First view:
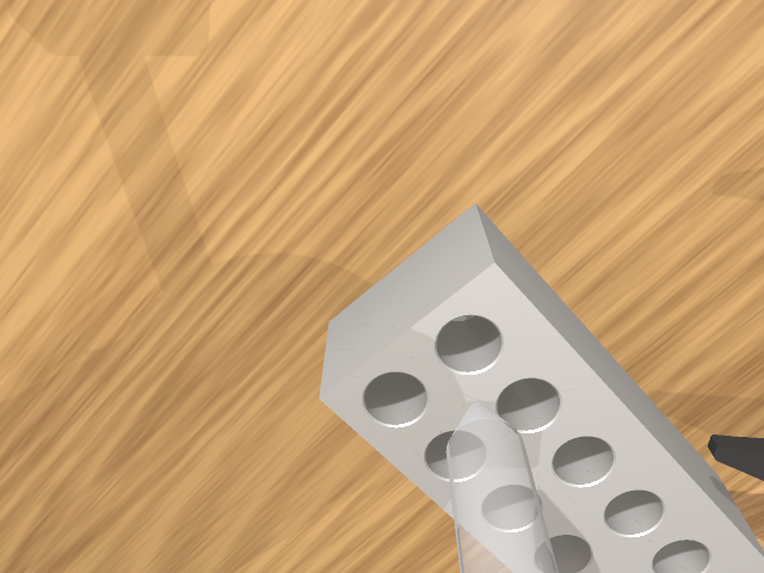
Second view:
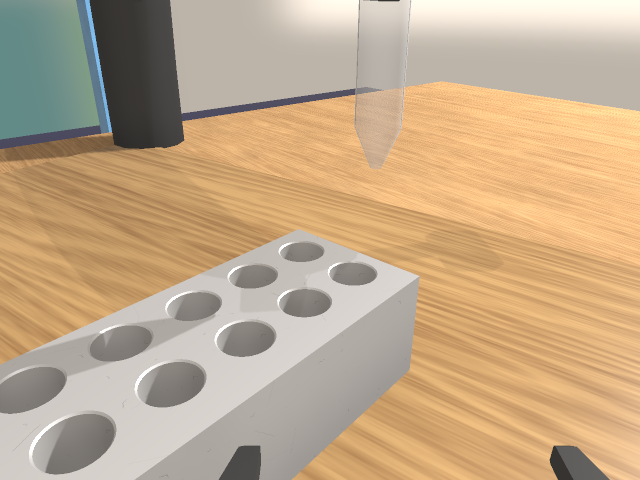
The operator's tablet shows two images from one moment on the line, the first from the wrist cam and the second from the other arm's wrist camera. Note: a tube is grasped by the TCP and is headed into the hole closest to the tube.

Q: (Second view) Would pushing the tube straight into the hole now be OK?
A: Not yet. Move the tube 7.0 mm to the left and 4.5 mm toward the viewer. Then slide it straight in.
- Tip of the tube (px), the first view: [477, 410]
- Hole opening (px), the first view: [469, 345]
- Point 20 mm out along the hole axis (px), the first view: [476, 383]
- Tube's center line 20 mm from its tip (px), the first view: [488, 465]
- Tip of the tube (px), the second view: [375, 167]
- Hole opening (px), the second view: [352, 272]
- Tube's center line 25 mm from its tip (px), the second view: [379, 99]
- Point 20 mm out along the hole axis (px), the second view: [354, 227]
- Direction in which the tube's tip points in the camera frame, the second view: [0.00, 0.90, 0.44]
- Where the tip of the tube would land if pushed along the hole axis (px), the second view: [370, 268]
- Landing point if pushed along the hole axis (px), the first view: [460, 321]
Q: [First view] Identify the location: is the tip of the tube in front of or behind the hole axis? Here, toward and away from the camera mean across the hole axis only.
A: In front
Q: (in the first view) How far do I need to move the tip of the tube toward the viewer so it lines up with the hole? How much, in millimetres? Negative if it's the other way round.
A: -8.3
